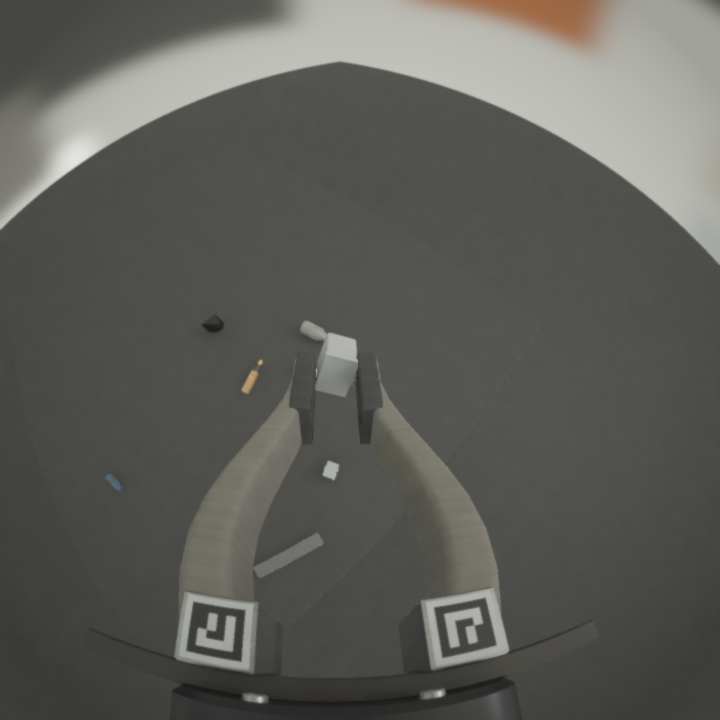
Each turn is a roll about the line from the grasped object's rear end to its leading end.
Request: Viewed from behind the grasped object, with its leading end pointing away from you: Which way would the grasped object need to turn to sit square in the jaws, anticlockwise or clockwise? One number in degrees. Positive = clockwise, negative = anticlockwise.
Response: -17

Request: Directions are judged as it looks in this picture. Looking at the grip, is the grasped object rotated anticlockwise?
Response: No

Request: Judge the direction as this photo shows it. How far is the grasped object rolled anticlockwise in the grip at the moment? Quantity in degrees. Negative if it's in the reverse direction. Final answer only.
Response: -17
